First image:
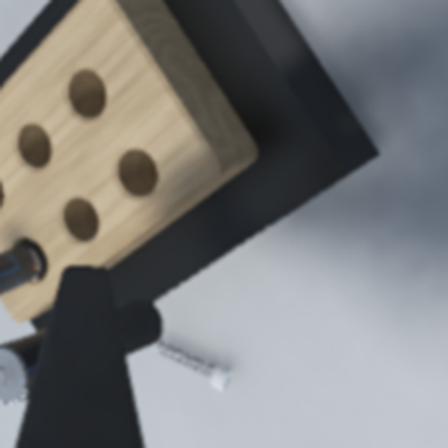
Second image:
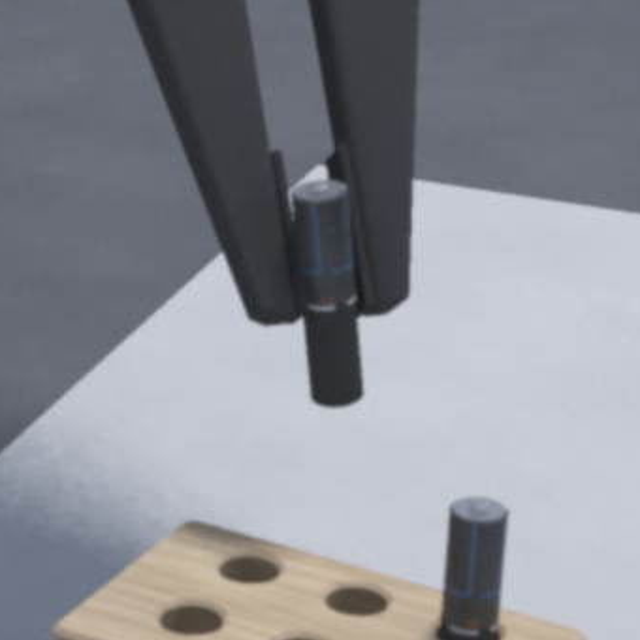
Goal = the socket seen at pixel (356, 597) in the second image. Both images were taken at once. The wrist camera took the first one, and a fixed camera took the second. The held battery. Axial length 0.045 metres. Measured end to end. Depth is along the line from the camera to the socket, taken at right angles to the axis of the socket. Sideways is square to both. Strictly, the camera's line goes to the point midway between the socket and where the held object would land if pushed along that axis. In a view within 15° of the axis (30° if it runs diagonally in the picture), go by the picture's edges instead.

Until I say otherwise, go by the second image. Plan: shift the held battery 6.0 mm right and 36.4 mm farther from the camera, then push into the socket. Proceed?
Not yet. That move goes the wrong way. Tilt the held battery's tail end 7 degrees right and 4 degrees farther from the camera, pivoting on its leading end. Shift the held battery 6.0 mm right and 36.4 mm closer to the camera. Then guide it straight in.
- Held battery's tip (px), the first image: [143, 322]
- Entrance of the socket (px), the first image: [78, 220]
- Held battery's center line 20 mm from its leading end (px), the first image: [88, 343]
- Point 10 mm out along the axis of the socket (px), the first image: [54, 230]
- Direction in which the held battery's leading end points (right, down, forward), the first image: [0.55, -0.17, 0.82]
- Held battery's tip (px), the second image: [337, 396]
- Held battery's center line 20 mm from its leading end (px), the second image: [329, 304]
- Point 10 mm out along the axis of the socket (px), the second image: [359, 550]
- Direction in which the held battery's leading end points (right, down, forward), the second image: [0.11, 0.89, 0.44]
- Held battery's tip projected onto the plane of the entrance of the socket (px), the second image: [330, 506]
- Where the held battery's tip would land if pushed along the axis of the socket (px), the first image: [198, 287]
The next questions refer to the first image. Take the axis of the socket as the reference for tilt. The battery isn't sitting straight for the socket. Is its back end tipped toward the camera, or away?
Toward
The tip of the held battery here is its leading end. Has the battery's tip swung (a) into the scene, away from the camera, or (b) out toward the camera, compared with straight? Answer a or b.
a
